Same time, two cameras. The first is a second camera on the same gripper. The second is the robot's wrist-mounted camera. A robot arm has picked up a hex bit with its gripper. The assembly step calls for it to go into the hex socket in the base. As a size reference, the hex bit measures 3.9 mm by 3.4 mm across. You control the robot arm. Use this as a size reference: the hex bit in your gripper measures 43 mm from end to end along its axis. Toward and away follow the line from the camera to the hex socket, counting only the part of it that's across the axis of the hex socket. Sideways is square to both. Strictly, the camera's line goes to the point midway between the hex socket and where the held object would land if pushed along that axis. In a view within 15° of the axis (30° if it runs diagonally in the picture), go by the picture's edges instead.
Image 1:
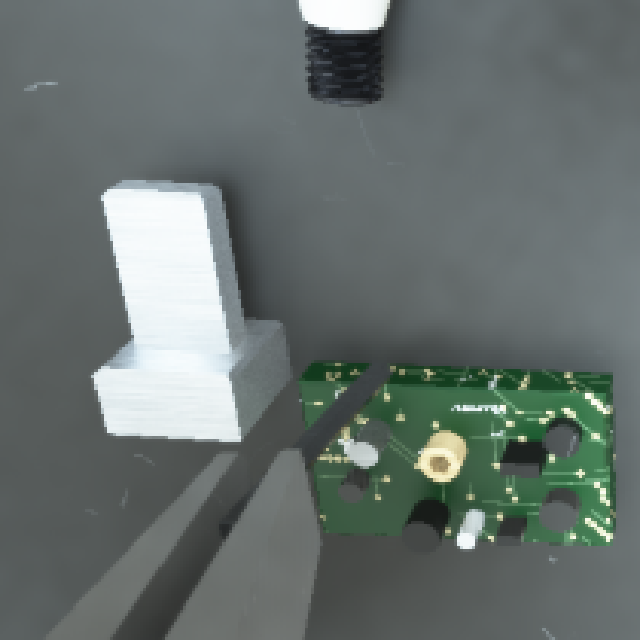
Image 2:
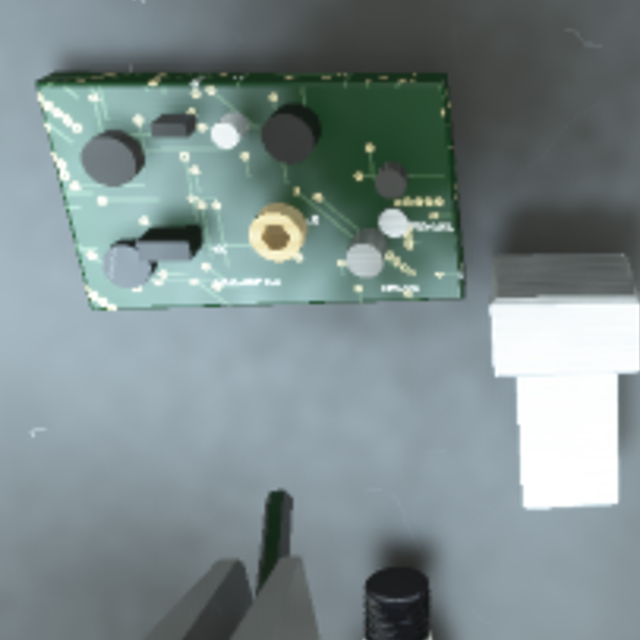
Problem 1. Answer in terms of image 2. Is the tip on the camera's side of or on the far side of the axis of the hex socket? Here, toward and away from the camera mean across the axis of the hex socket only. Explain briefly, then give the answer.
Image 2: tip at (279, 499), hex socket at (275, 237)
Image 1: tip at (381, 370), hex socket at (439, 464)
Let g be the gap along the axis, d the offset away from image 2's camera, and s the offset to the right in image 2
s ≈ 15.1 mm
In image 2 it looks 34.0 mm out along the axis: 0.35 g + 0.93 d - 0.1 s = 34.0
In image 1 it looks -9.6 mm out along the axis: 0.6 g - 0.8 d - 0.03 s = -9.6
Solving: g = 23.7 mm, d = 29.2 mm
Answer: far side
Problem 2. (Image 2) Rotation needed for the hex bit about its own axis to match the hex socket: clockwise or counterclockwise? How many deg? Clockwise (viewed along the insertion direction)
Hard to tell from this view: probably between 7 degrees clockwise and 24 degrees counterclockwise. A closer look or another angle would help.
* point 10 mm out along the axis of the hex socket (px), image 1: (424, 494)
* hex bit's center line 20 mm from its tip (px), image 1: (320, 436)
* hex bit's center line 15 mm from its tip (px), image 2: (274, 551)
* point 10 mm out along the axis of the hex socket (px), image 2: (263, 257)
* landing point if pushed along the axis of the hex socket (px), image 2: (303, 429)
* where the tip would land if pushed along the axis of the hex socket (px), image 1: (424, 305)
